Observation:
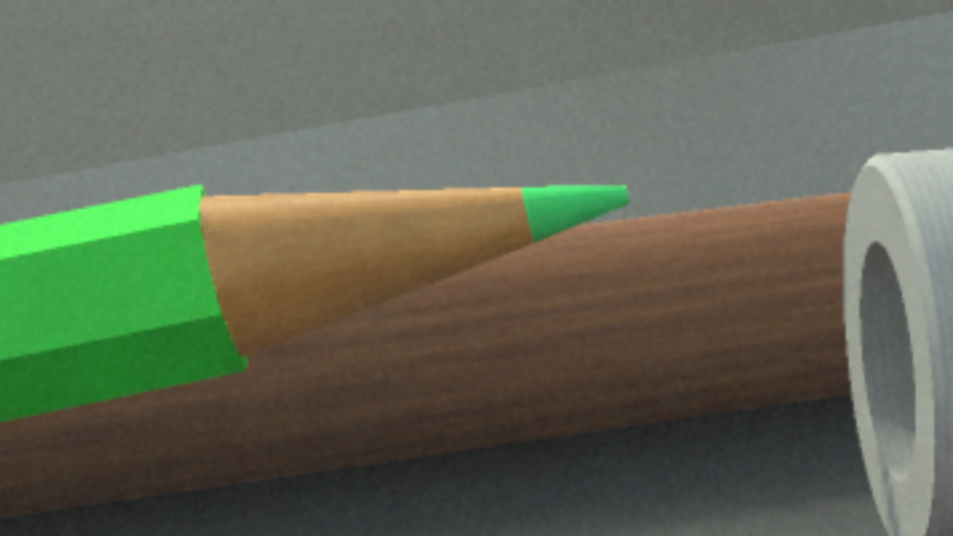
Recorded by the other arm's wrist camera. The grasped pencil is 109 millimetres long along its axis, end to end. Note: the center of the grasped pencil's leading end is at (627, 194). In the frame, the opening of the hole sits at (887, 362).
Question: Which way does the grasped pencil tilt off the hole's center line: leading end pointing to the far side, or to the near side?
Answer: Near side
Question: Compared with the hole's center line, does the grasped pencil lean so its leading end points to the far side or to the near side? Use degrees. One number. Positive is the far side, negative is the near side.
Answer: -8
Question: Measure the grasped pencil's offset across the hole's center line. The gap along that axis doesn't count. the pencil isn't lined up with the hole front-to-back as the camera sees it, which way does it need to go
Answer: forward, toward the camera
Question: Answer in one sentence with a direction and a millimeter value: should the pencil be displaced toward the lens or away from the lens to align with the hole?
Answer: It should be displaced 9 mm toward the lens.
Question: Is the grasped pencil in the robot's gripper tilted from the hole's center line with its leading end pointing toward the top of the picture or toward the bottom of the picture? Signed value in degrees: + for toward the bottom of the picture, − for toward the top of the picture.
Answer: -7
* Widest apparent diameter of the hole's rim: 241 px
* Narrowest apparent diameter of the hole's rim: 50 px
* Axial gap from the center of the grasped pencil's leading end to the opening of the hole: 9 mm
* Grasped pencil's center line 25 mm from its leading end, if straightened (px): (35, 241)
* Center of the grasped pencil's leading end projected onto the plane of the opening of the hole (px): (826, 179)
